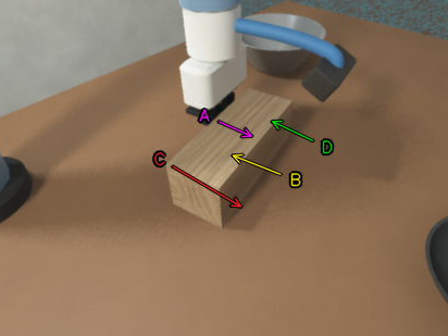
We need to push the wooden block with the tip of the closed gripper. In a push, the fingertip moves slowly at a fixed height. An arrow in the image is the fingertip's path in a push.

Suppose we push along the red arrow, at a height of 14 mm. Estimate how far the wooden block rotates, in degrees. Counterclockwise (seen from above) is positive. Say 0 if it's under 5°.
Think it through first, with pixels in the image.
The push goes from (172, 166) to (240, 206).
In the image, it goes mostly right.
The center of mass is at (236, 149). Projected to the push's height, it's at (236, 158).
The push's line passes below the center of mass.
Pushing right, below the center of mass, turns it counterclockwise.
Answer: 46
